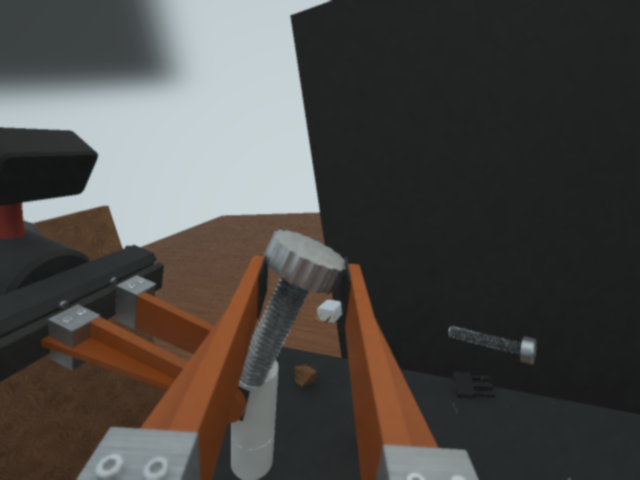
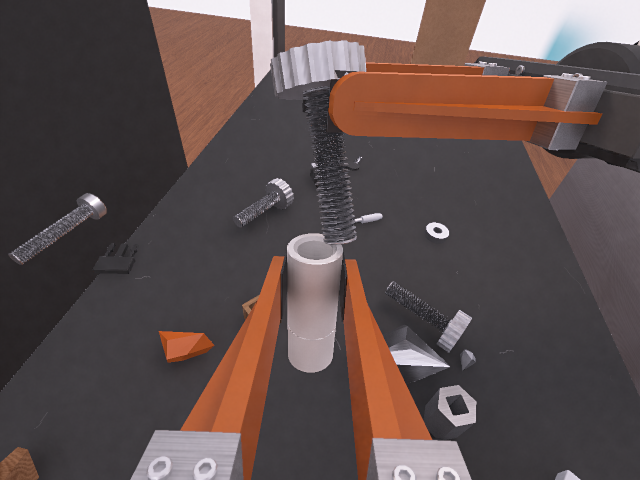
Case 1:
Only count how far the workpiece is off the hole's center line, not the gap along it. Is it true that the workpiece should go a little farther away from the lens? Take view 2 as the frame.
No
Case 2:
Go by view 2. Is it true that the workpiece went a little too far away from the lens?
Yes
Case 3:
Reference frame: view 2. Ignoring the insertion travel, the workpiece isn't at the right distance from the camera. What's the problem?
It's too far from the camera.
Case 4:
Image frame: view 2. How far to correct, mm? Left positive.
11 mm
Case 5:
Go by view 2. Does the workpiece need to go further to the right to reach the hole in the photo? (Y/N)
N
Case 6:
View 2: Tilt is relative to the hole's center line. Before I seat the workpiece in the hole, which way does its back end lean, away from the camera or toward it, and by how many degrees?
Away from the camera, by 17 degrees.
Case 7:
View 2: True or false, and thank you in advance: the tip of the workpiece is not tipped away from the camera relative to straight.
True
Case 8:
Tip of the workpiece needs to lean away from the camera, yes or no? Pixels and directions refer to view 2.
Yes
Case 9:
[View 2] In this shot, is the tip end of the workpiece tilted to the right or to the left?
It's tilted to the right.
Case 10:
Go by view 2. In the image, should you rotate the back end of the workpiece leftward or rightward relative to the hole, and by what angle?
Rightward, 11°
